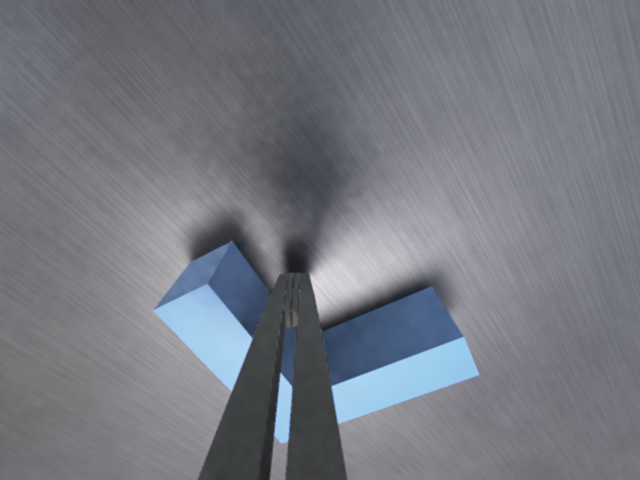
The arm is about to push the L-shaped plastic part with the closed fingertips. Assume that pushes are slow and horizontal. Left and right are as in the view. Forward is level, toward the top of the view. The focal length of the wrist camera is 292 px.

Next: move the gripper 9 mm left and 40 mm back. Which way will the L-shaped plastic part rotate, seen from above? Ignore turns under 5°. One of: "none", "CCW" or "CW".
CCW

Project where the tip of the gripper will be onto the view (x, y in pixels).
(279, 350)

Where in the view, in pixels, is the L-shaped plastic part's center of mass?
(313, 349)
